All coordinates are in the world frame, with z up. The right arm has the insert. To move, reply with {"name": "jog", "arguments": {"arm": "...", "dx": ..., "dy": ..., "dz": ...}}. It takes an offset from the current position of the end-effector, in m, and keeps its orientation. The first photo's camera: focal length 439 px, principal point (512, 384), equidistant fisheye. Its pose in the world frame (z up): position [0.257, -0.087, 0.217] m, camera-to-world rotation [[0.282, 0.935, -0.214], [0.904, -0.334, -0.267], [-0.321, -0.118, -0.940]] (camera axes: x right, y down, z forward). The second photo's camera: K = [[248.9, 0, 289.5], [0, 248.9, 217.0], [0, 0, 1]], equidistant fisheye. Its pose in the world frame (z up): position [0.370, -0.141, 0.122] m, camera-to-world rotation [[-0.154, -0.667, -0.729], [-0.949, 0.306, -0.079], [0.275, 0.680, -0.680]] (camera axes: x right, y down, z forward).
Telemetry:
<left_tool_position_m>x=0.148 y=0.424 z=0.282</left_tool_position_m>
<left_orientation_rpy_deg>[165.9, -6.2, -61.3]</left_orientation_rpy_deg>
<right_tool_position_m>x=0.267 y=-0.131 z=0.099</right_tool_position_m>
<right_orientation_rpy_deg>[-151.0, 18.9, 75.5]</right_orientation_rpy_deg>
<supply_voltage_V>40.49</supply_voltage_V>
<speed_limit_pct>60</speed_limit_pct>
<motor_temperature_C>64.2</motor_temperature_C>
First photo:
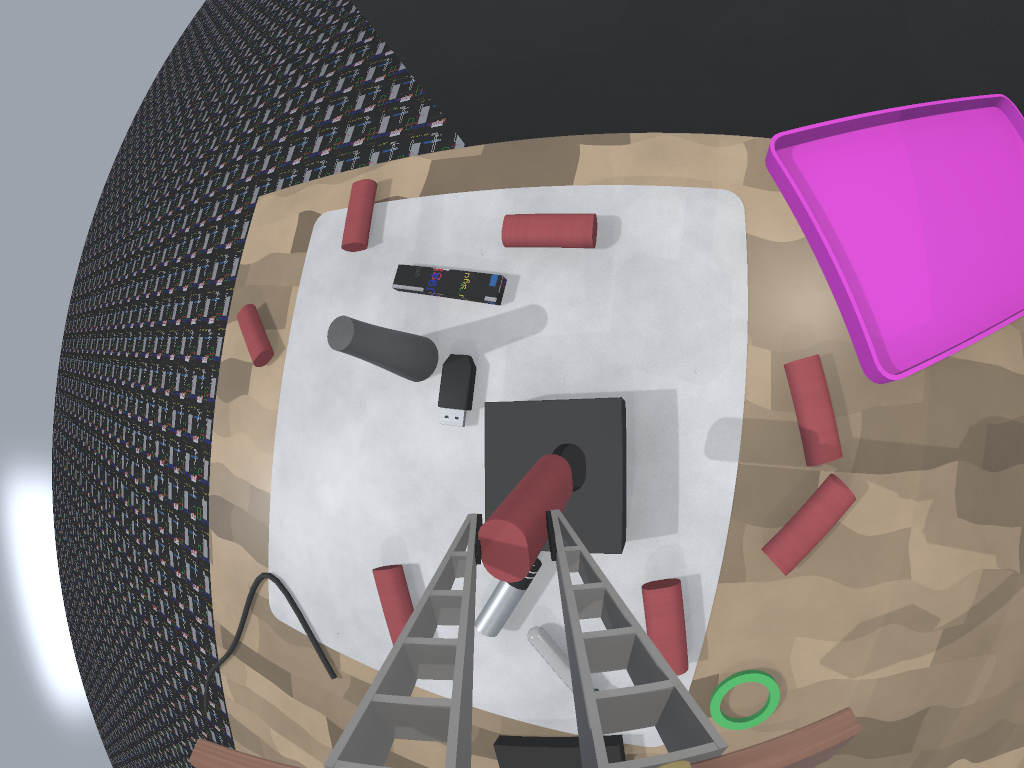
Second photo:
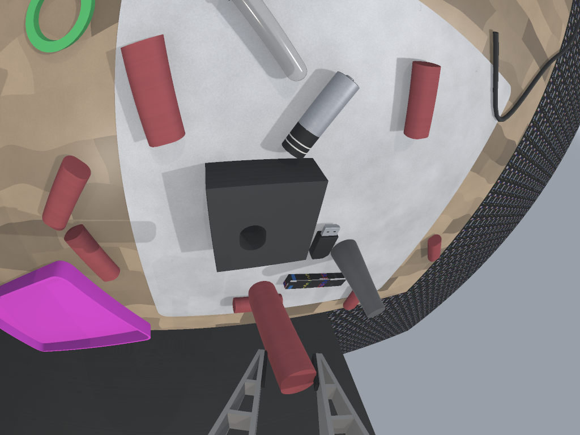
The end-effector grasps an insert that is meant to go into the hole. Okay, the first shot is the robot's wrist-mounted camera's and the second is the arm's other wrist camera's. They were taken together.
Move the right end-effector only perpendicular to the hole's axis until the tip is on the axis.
{"name": "jog", "arguments": {"arm": "right", "dx": -0.002, "dy": -0.002, "dz": 0.000}}
